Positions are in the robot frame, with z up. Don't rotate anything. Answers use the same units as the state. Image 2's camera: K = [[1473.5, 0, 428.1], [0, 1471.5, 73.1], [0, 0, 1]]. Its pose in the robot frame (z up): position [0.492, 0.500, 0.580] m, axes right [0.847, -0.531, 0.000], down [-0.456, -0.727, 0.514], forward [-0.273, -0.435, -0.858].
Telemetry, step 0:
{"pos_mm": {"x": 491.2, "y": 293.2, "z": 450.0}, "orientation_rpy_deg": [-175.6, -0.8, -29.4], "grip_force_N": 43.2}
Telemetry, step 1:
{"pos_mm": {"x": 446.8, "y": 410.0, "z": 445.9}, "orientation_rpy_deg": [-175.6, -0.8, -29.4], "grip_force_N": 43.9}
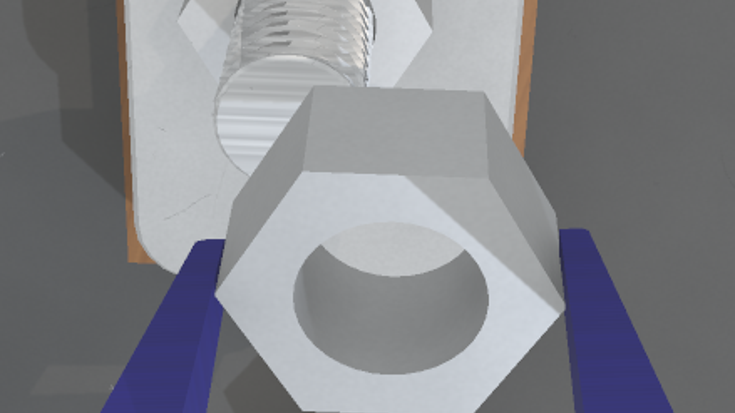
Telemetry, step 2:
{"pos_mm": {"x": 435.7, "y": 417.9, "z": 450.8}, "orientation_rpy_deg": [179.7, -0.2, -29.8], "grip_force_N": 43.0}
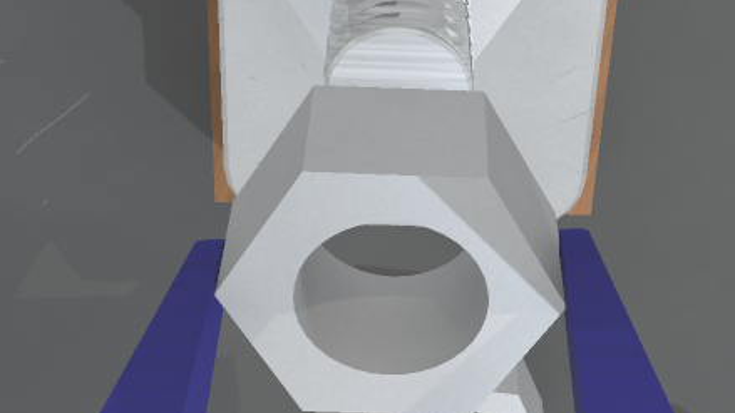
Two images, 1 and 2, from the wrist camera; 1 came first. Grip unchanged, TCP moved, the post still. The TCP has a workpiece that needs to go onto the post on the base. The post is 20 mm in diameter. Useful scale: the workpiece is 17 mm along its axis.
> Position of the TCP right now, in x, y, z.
{"x": 435.7, "y": 417.9, "z": 450.8}
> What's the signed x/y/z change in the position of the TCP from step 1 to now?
{"x": -11.1, "y": 7.9, "z": 4.9}
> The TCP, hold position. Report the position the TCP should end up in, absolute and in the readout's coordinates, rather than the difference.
{"x": 435.7, "y": 417.9, "z": 450.8}
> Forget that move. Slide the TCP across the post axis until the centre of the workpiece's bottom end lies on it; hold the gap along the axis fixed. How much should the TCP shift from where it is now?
{"x": 0.1, "y": 0.2, "z": 0.0}
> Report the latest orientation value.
[179.7, -0.2, -29.8]
